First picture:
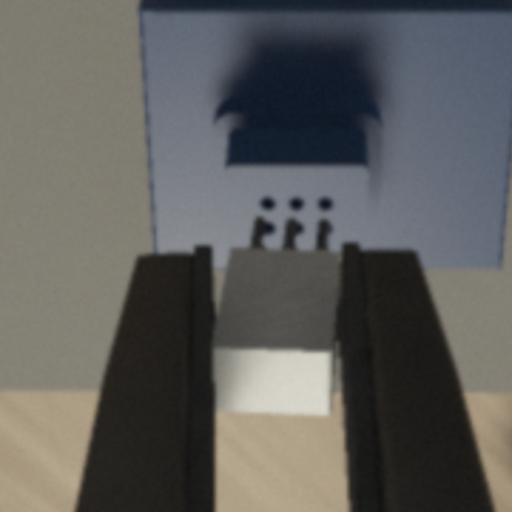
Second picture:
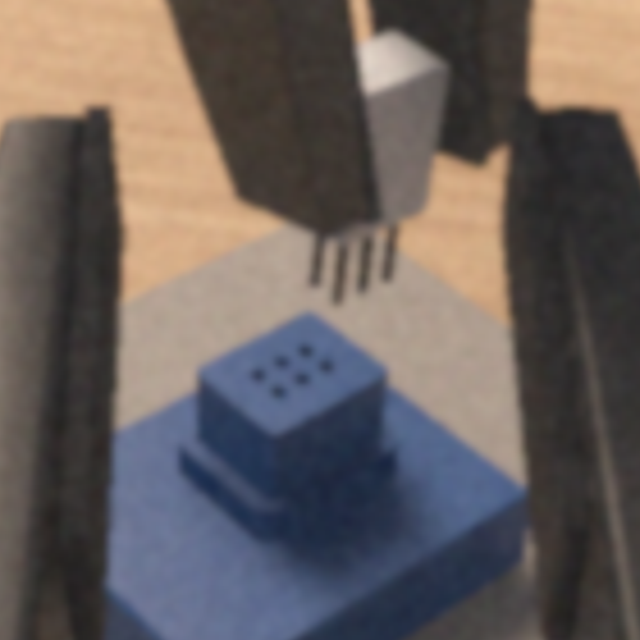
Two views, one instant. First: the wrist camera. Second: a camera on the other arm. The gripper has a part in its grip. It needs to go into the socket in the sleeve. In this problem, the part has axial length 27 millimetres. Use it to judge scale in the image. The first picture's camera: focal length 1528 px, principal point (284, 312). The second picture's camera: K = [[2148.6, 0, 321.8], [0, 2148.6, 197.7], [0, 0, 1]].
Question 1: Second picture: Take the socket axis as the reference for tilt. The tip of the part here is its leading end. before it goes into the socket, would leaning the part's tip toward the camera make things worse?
yes
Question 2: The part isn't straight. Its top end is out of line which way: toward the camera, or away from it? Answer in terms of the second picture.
away
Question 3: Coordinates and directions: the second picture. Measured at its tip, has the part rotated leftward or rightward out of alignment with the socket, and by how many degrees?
Leftward, 3°
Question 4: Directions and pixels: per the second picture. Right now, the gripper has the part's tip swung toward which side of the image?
Left
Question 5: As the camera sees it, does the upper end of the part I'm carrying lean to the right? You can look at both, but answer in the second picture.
Yes
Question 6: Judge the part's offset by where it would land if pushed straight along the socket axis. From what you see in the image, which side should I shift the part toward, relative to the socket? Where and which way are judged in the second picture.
The left
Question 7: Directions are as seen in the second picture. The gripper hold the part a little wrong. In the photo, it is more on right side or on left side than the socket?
Right side
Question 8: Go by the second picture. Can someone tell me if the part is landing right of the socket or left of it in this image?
It's landing right of it.
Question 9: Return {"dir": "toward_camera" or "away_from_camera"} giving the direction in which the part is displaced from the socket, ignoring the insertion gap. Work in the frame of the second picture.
{"dir": "toward_camera"}
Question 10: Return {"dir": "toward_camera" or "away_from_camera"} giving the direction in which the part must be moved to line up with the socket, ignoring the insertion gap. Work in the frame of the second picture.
{"dir": "away_from_camera"}
